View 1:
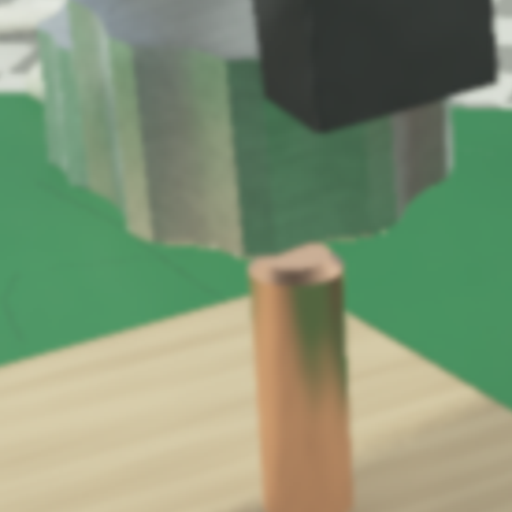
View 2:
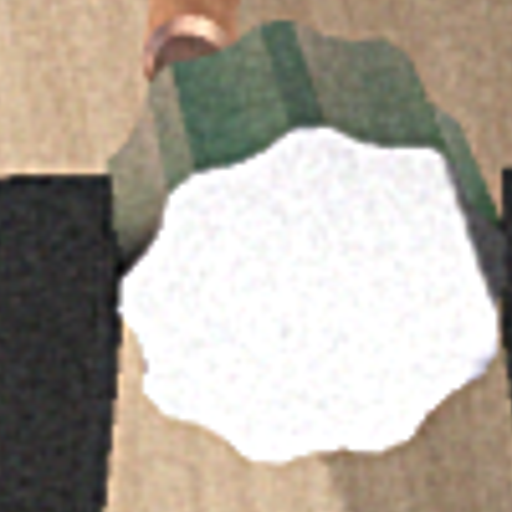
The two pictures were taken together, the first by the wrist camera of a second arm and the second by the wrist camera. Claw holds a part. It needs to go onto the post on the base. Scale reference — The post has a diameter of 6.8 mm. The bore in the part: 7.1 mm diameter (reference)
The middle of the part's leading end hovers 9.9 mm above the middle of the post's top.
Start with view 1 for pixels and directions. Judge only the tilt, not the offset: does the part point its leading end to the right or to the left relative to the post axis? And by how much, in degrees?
right, 1°
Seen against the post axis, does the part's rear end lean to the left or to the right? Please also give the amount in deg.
left, 1°
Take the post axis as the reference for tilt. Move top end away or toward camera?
away
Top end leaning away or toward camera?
toward
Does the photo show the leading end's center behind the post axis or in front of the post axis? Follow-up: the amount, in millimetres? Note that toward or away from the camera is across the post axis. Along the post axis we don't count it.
in front, 7.7 mm
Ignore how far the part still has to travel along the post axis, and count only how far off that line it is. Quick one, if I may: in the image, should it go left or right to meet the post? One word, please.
right
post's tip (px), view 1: (295, 255)
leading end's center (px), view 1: (271, 163)
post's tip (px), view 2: (188, 65)
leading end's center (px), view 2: (284, 180)
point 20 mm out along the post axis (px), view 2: (178, 192)
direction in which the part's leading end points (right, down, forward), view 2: [-0.08, -0.44, 0.89]
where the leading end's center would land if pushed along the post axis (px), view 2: (283, 118)
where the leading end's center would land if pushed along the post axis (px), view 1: (279, 299)
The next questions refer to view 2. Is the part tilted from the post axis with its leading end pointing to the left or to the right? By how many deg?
left, 8°
